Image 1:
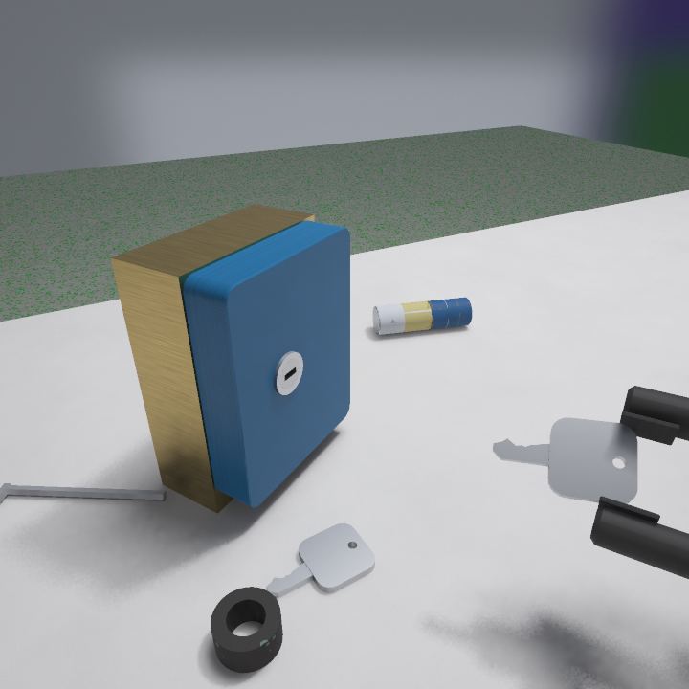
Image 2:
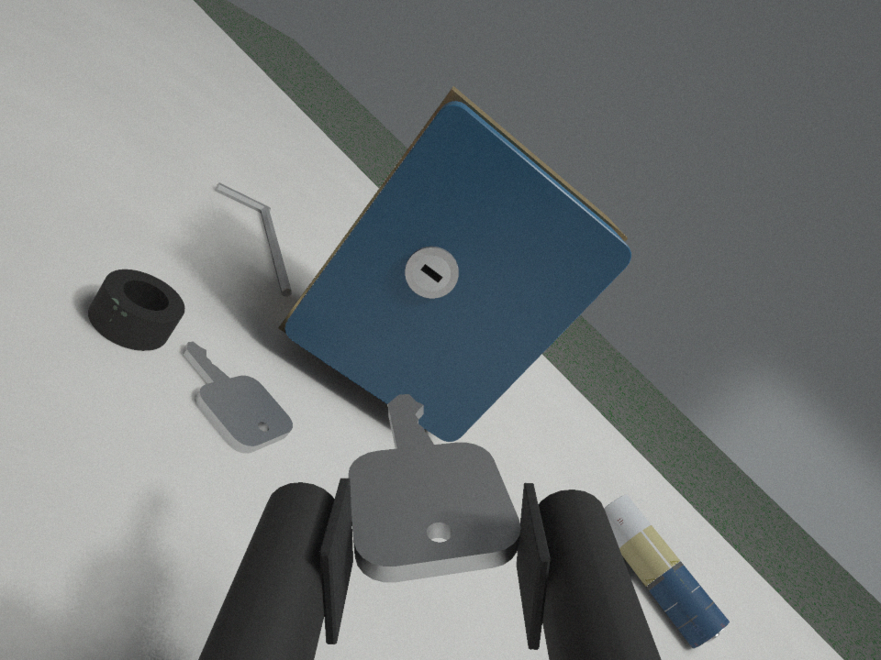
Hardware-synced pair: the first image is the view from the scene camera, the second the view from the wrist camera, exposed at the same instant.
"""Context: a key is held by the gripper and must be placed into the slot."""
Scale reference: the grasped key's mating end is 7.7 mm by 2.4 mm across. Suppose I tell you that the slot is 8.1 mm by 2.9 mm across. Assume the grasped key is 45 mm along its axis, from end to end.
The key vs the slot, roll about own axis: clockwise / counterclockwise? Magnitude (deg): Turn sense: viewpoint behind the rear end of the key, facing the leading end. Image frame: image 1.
counterclockwise, 36°
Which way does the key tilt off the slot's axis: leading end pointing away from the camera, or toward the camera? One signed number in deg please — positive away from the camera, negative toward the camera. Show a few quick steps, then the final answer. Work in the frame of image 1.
If it were straight, the key would be seen about 81° from end-on
It's seen about 87° from end-on
Its rear end leans 87 - 81 = 6° away from the camera, so its leading end points toward the camera
Final answer: -6
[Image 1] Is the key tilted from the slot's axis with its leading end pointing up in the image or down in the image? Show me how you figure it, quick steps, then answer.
Leading end at (493, 447)
30 mm back along its center line: (586, 459)
If it were straight, that would be at (583, 478)
The difference has a component of 19.5 px up in the image
At about 3.05 px/mm, that's 19.5 / 3.05 = 6.4 mm
Its rear end leans asin(6.4 / 30) = 12° that way, so its leading end points down in the image
Final answer: down
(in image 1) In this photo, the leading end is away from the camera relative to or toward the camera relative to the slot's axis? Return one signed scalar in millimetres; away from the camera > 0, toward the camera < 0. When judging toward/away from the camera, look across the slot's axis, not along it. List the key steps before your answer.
Image 1: leading end at (493, 447), slot at (290, 373)
Image 2: leading end at (403, 399), slot at (431, 273)
Let g be the gap along the axis, d the offset away from image 1's camera, and s the offset downward in image 1
s ≈ 1.1 mm
In image 1 it looks 75.3 mm out along the axis: 0.86 g + 0.52 d = 75.3
In image 2 it looks 27.9 mm out along the axis: 0.33 g + 0.88 d + 0.35 s = 27.9
Solving: g = 88.8 mm, d = -2.0 mm
Final answer: -2.0
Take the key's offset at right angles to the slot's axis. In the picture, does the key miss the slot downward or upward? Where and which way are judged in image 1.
It misses downward in the picture.
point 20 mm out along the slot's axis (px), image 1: (329, 387)
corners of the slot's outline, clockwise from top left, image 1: (284, 375), (295, 366), (296, 372), (284, 381)
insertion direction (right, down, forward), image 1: [-0.86, -0.26, 0.45]
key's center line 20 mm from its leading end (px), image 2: (418, 458)
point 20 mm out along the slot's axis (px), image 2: (428, 293)
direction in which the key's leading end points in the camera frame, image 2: [-0.19, -0.46, 0.87]
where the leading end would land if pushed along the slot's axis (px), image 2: (427, 269)
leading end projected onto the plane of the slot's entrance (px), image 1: (287, 375)
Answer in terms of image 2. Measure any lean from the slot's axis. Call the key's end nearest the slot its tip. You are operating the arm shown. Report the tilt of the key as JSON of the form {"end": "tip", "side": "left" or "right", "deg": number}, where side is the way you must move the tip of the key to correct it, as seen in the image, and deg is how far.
{"end": "tip", "side": "right", "deg": 14}
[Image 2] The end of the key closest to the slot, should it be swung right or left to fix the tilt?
It should be swung right.
